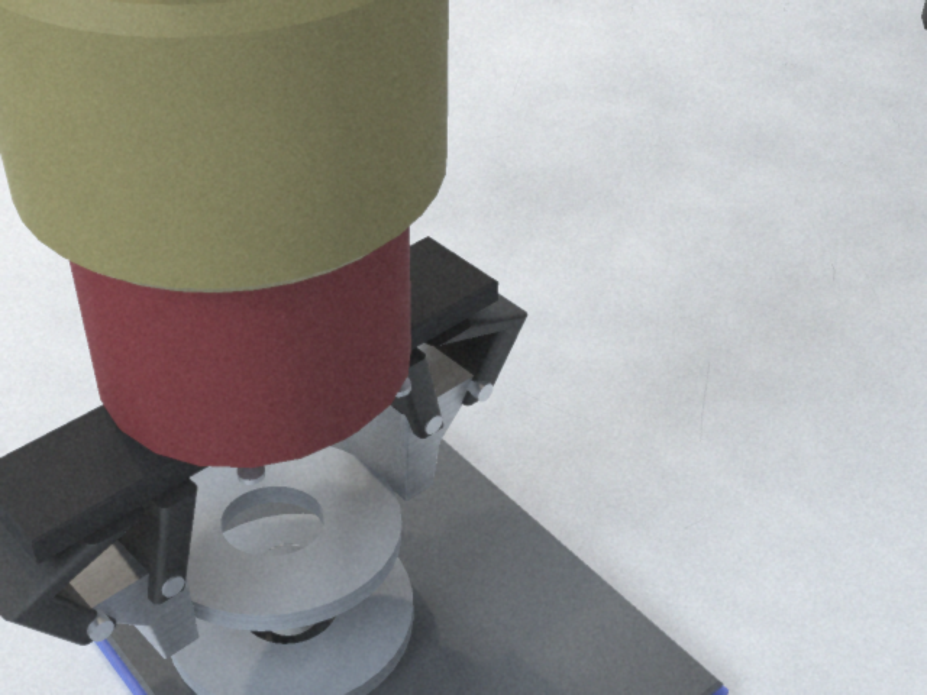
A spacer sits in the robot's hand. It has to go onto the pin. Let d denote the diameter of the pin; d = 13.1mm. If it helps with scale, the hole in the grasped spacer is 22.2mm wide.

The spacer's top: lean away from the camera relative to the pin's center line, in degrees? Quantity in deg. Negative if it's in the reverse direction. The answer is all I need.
4

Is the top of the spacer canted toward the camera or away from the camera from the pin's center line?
Away

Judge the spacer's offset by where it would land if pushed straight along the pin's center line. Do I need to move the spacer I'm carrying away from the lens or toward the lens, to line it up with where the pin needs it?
I need to move it toward the lens.

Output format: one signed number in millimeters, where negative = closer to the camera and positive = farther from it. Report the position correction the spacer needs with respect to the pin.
-3.8

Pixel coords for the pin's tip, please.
(285, 560)

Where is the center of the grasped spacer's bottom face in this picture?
(273, 536)

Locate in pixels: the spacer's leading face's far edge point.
(265, 456)

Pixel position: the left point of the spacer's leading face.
(143, 549)

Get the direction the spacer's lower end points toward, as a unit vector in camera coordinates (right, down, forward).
[-0.04, 0.82, 0.57]

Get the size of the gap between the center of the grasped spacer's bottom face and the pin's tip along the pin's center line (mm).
3.7 mm

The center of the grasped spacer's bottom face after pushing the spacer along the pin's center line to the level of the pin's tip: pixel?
(275, 548)
